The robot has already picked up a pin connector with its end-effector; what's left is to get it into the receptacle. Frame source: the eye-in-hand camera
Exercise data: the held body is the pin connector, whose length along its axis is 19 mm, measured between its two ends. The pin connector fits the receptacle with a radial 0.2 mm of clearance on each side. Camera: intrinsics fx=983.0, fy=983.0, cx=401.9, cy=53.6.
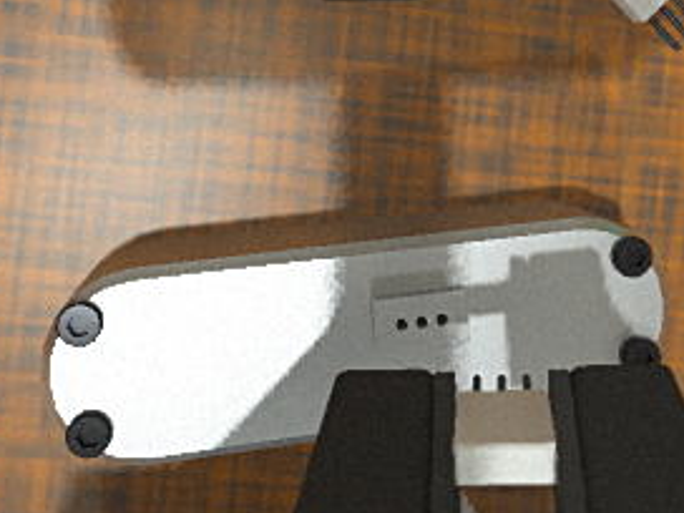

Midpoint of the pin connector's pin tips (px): (501, 379)
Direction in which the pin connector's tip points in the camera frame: [0.08, -0.05, 1.00]
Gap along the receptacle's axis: 20.9 mm
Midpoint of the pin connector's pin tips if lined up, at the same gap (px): (458, 374)
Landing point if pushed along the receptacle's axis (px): (458, 327)
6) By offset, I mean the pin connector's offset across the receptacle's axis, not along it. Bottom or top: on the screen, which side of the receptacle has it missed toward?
bottom
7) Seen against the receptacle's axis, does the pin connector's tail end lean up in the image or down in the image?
Down
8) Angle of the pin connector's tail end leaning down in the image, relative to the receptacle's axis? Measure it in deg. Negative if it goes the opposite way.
4
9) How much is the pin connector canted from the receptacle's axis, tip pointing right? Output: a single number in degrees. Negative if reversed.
14
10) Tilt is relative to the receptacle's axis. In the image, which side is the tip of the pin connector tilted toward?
Right
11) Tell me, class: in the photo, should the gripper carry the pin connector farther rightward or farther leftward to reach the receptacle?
It should carry it farther leftward.
